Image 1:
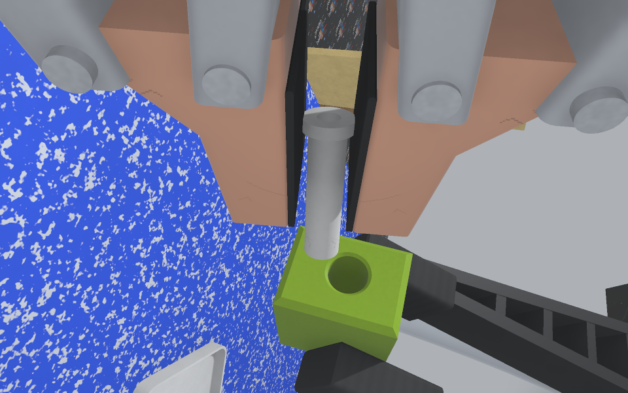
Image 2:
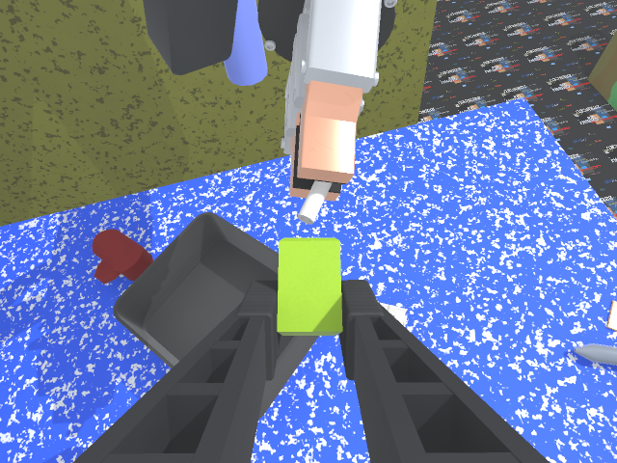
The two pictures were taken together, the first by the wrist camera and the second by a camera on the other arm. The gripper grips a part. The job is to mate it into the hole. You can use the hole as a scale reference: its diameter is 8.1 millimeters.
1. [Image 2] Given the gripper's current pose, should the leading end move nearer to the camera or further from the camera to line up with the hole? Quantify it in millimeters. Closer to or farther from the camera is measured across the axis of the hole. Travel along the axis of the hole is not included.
Nearer, 5.2 mm
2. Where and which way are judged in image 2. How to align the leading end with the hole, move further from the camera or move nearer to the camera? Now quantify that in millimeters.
Nearer, 5.2 mm
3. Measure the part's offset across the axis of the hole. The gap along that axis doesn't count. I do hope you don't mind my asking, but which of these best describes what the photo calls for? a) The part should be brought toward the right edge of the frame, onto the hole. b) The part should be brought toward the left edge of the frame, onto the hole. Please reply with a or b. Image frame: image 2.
a
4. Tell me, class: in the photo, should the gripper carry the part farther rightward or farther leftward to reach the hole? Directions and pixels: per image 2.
It should carry it farther rightward.
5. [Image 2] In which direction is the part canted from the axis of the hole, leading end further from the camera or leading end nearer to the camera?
Nearer
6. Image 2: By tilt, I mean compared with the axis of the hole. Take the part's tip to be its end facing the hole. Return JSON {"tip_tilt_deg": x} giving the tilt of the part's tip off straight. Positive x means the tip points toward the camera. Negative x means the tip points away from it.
{"tip_tilt_deg": 5}
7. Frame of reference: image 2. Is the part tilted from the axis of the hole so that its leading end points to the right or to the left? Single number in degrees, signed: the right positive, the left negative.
-24
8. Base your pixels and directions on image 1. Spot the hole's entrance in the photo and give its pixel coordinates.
(348, 273)
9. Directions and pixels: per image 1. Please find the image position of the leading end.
(321, 248)
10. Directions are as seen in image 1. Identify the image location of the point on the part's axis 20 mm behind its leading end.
(327, 146)
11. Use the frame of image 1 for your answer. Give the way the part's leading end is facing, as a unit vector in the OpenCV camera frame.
[-0.04, 0.85, 0.52]
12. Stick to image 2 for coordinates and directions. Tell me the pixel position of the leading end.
(305, 219)
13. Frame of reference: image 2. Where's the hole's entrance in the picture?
(311, 246)
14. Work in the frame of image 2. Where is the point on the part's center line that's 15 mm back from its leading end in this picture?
(322, 184)
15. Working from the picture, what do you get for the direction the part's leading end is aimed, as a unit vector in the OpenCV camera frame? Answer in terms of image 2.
[-0.40, 0.85, -0.35]
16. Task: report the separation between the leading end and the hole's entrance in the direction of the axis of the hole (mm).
11.3 mm
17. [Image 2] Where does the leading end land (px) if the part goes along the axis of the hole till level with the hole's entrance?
(305, 250)
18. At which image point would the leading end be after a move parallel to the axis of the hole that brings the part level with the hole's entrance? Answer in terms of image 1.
(320, 275)
